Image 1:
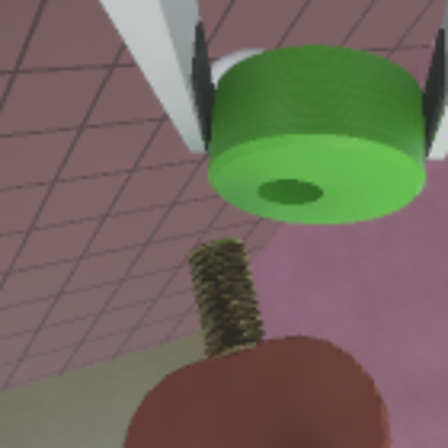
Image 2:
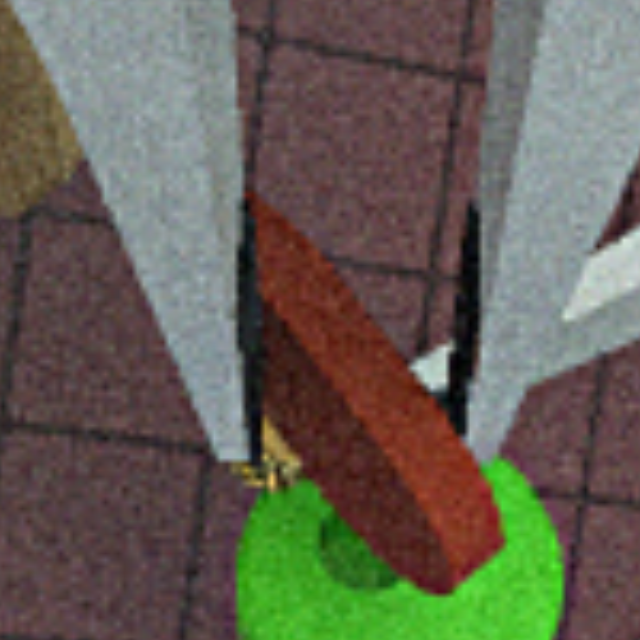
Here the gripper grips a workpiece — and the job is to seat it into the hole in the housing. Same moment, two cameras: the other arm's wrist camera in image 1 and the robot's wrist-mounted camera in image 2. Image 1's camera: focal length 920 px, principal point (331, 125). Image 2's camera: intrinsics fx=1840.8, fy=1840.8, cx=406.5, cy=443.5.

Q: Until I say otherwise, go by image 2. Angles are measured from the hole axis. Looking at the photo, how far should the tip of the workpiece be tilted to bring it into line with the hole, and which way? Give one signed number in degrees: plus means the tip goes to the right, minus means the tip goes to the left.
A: 10°
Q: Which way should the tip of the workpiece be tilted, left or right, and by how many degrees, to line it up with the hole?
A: Right, 10 degrees
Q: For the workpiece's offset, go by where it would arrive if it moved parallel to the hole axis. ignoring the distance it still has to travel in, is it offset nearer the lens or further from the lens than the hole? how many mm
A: further from the lens, 7 mm
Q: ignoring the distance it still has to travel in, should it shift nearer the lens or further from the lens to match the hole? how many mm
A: nearer the lens, 7 mm
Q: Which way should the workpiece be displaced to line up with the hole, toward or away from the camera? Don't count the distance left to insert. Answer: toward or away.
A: toward
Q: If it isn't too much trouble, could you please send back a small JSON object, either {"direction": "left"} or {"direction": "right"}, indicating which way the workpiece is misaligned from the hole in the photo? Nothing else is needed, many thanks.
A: {"direction": "left"}
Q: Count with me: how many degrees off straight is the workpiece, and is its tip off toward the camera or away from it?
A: 12 degrees, away from the camera.
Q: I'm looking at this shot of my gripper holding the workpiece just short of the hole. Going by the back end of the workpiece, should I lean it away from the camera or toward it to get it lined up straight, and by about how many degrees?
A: Away from the camera, 12°
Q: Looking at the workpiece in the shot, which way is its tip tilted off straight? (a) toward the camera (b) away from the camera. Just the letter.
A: b
